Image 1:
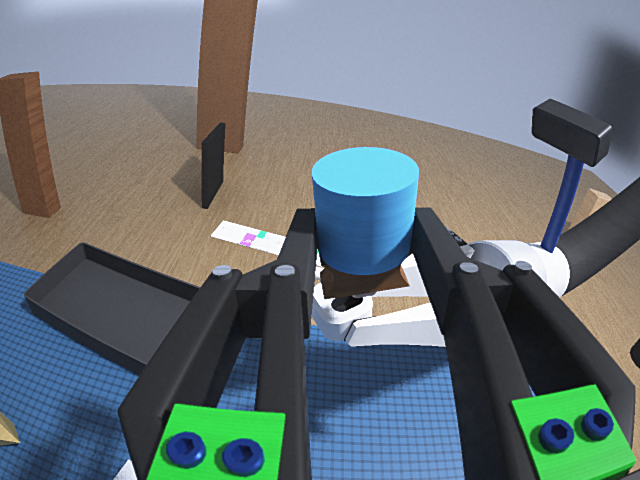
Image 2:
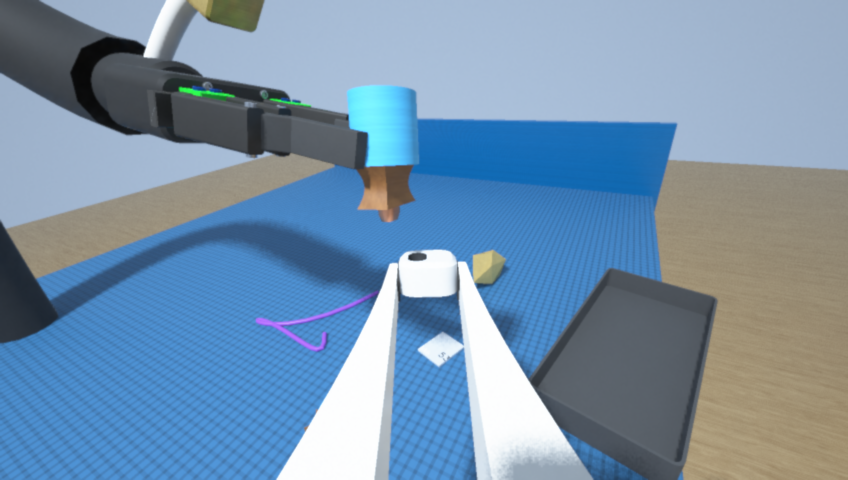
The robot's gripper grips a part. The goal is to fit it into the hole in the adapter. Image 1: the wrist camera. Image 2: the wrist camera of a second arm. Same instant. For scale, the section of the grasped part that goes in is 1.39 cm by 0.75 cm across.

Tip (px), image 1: (363, 291)
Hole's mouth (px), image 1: (347, 301)
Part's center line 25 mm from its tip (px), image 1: (364, 246)
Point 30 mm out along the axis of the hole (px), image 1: (345, 253)
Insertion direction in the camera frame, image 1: [0.07, 0.76, 0.64]
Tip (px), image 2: (389, 220)
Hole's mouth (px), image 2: (417, 256)
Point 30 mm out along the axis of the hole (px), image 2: (415, 195)
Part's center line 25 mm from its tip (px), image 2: (386, 166)
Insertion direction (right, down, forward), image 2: [0.02, 0.97, 0.22]
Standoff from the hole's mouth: 18.7 mm
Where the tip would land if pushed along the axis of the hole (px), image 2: (391, 257)
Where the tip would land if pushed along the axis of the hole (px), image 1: (362, 319)
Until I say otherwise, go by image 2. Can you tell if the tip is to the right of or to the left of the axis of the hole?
Left
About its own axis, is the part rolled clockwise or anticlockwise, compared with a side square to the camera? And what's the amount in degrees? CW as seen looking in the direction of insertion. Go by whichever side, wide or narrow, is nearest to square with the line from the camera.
25.7° clockwise
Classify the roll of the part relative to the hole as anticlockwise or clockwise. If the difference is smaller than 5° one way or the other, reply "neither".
Clockwise
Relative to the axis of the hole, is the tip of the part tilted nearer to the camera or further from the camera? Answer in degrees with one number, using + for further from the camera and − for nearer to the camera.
-0.2
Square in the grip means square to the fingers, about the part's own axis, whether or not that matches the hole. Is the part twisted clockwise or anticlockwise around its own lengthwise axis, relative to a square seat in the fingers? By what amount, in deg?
8.9° anticlockwise
